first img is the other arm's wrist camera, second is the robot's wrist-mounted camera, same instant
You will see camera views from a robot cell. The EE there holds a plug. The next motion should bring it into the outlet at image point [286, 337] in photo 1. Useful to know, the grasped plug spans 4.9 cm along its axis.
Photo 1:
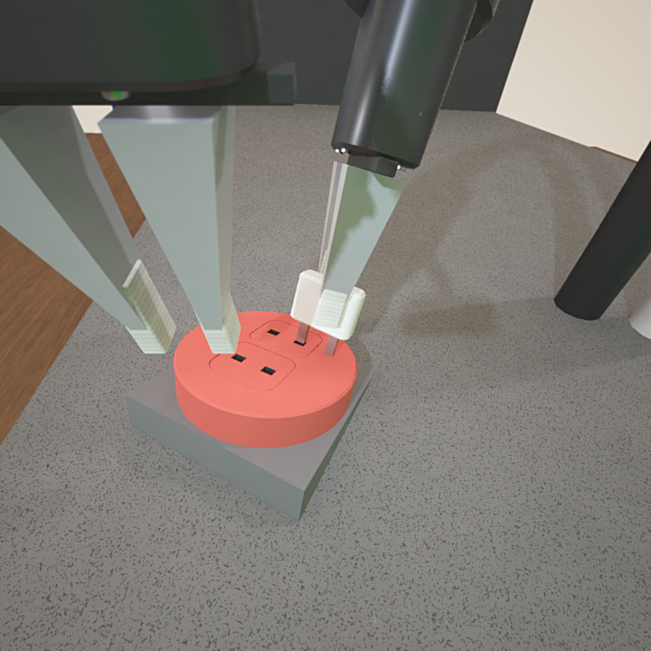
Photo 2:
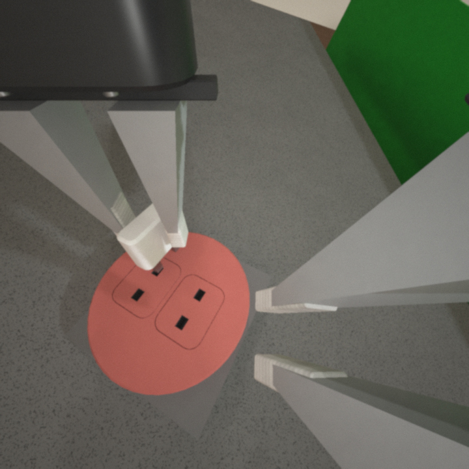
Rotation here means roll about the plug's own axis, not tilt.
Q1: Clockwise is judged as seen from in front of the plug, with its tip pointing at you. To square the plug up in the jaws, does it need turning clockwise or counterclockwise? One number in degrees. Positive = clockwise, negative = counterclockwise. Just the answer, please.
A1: 27

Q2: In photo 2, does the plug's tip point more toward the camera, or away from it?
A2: away
